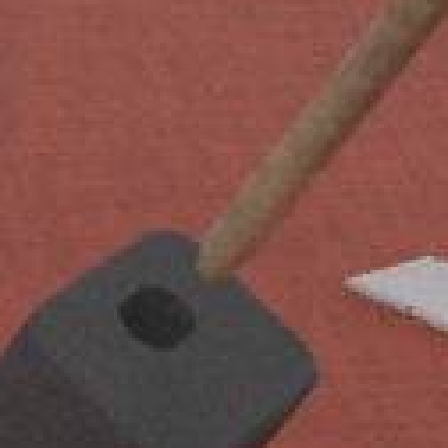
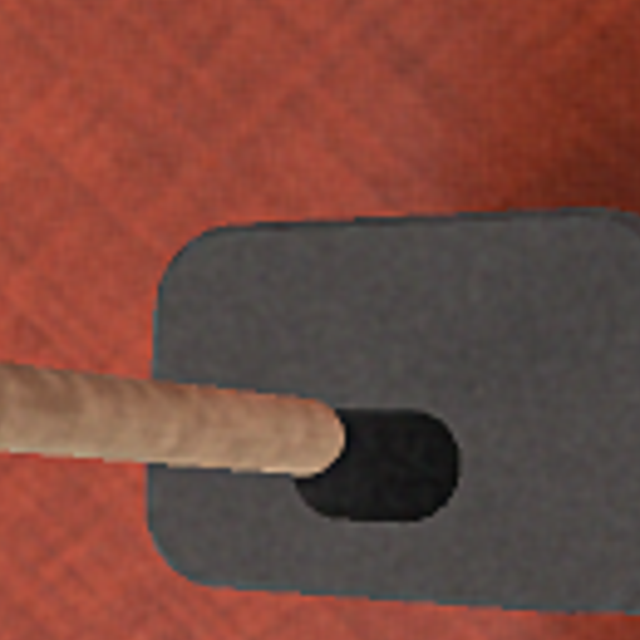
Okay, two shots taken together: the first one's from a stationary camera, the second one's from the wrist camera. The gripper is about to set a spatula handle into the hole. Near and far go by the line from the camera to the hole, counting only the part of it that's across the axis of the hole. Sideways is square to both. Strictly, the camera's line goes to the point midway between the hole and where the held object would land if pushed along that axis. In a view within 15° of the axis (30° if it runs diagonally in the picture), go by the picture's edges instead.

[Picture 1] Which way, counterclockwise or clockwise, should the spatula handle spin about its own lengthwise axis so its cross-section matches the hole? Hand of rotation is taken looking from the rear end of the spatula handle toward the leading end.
Counterclockwise

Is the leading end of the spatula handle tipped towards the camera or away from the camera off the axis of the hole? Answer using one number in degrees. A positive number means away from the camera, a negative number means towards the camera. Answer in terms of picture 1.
0

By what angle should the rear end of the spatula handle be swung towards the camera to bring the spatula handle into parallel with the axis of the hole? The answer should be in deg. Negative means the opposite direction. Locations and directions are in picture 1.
0

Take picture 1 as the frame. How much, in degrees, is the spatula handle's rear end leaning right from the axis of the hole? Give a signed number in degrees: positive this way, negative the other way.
0
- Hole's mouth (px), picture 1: [158, 317]
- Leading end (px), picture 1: [213, 267]
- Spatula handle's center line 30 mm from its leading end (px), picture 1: [361, 80]
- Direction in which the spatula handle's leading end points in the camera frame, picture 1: [-0.54, 0.71, 0.44]
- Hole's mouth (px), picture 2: [373, 464]
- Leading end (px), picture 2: [305, 436]
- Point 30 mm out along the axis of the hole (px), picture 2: [135, 445]
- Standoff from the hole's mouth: 9.8 mm
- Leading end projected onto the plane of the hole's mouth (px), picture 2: [376, 443]
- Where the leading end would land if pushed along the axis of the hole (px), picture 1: [167, 327]

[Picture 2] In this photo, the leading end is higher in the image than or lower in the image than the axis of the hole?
Higher
